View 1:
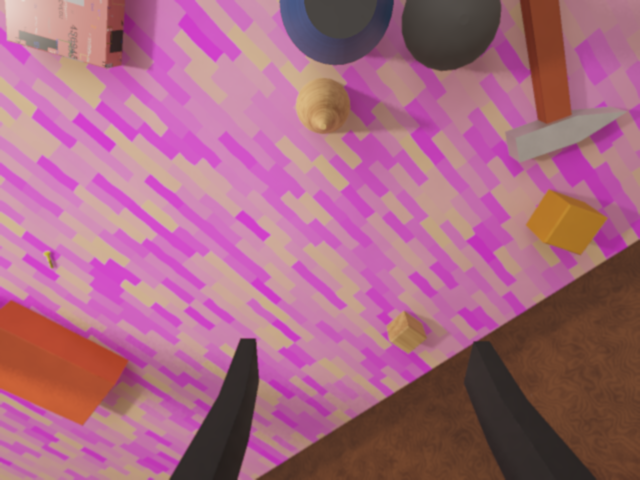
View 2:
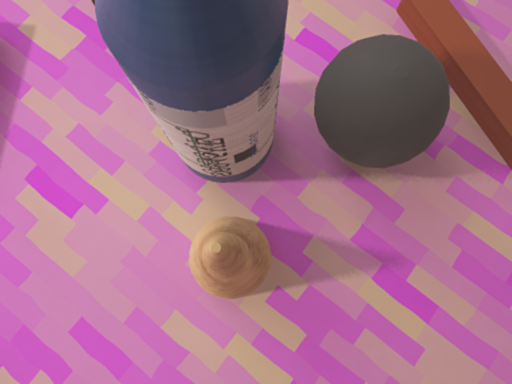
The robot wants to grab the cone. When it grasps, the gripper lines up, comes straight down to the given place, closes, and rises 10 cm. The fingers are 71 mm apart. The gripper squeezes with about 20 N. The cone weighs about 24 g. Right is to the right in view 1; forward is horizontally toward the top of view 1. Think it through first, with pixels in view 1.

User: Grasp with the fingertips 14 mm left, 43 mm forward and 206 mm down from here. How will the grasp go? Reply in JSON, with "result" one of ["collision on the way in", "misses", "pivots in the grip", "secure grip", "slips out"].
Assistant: Open fingertips: (273, 112) and (370, 113)
Their height above the table: 36 mm
Way in: clear.
The fingers overlap it by 37 mm from their tips.
Width at the pads: 23 mm
Once gripped, the pads press on it about 15° from head-on.
Weight: about 24 g
Center of mass: (323, 111), 1 mm horizontally from the middle of where it's gripped
The pads can hold that.
Answer: {"result": "secure grip"}
